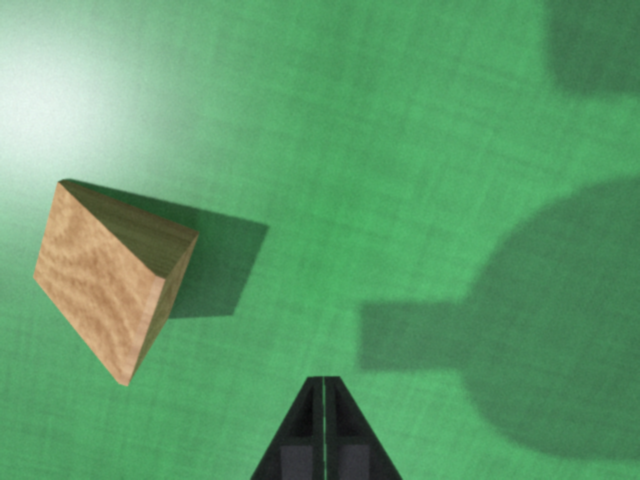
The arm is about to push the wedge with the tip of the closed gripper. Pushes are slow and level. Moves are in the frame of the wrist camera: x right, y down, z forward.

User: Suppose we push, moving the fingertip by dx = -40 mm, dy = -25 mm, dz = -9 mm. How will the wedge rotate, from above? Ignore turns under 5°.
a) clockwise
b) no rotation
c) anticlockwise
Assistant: c

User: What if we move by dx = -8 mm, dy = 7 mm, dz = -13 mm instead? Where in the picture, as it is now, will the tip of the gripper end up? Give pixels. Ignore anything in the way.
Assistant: [288, 453]

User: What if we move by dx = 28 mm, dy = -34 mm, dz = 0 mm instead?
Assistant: [440, 256]
